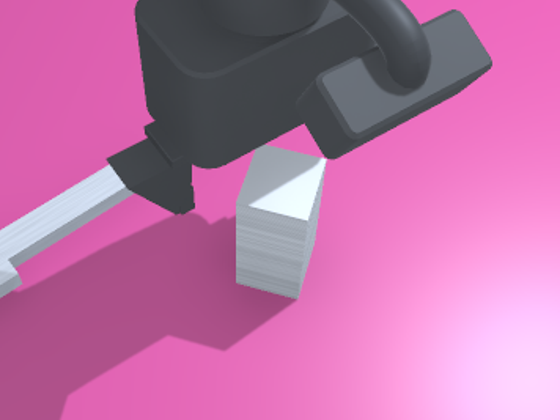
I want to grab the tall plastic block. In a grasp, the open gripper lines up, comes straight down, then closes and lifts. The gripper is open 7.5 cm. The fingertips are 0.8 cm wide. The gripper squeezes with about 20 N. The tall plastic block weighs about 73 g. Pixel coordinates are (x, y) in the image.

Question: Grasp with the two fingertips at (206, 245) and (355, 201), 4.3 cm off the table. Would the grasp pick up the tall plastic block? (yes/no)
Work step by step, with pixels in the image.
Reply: Way in: clear.
The fingers overlap it by 2.9 cm from their tips.
Width at the pads: 4.3 cm
Once gripped, the pads press on it about 10° from head-on.
Weight: about 73 g
Center of mass: (278, 224), 0.6 cm horizontally from the middle of where it's gripped
The pads can hold that.
Answer: yes
